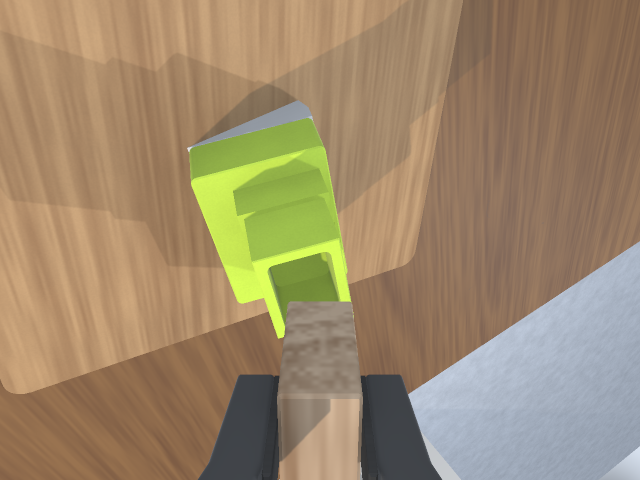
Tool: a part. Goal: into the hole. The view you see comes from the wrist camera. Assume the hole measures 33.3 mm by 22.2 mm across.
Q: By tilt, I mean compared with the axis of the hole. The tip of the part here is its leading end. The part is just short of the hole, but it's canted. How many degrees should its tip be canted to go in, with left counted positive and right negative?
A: +8°

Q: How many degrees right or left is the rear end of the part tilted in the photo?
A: 8° left.

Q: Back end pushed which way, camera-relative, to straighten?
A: Away from the camera.

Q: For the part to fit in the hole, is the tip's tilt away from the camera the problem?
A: Yes

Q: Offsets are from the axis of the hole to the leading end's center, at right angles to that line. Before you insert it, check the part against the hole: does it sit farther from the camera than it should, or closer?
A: Closer

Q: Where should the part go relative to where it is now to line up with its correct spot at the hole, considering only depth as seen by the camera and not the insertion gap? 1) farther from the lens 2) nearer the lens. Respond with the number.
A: 1

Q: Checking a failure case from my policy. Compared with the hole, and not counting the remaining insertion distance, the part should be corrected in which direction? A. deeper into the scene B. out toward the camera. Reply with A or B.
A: A

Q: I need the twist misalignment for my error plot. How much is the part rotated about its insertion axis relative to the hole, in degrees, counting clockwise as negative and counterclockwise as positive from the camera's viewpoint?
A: -11°

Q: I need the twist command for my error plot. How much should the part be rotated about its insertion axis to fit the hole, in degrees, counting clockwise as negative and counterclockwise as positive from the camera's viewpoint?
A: 11°
